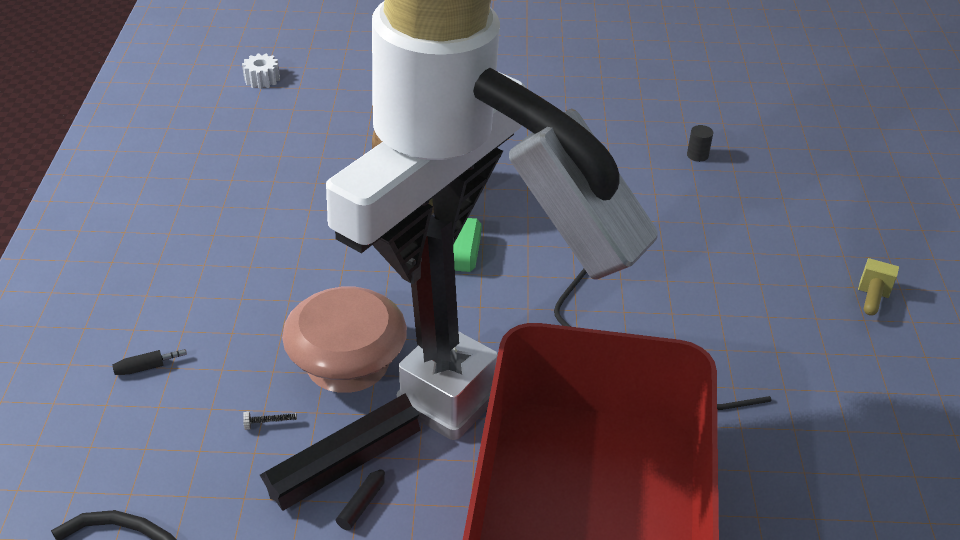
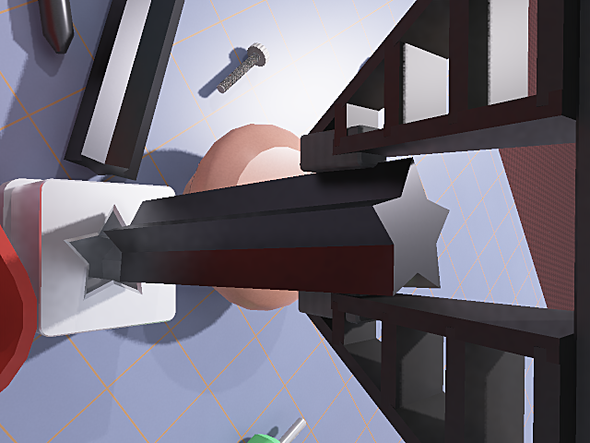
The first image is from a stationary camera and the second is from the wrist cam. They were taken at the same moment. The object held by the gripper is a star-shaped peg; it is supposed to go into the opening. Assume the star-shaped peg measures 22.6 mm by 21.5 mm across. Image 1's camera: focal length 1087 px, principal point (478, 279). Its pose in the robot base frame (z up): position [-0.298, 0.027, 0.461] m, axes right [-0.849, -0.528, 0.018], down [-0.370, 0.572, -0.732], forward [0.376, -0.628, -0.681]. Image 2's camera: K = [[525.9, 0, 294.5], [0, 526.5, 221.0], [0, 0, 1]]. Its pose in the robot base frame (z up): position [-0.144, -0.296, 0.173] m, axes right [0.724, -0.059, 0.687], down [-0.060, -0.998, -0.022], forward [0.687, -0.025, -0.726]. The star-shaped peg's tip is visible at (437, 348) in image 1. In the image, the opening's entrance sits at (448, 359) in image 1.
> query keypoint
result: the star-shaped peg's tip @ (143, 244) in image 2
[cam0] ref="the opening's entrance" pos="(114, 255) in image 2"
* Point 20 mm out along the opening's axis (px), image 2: (149, 257)

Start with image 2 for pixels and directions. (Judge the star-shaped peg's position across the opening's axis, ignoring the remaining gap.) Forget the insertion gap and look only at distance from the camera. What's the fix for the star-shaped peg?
Move it toward the camera.

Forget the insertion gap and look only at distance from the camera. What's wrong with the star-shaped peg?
Too far from the camera.

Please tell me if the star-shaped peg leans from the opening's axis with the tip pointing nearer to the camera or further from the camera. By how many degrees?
Nearer, 2°
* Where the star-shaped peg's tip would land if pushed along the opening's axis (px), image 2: (130, 244)
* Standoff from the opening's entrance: 0.007 m
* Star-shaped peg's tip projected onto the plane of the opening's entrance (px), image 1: (438, 358)
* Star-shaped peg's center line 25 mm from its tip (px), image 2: (196, 241)

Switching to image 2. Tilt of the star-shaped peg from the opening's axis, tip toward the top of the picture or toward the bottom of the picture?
Down

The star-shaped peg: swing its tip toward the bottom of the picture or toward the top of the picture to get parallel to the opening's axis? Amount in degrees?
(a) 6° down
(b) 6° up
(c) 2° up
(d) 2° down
c

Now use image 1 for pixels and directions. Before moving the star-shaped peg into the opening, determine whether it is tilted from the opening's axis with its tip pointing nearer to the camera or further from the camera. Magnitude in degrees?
0°
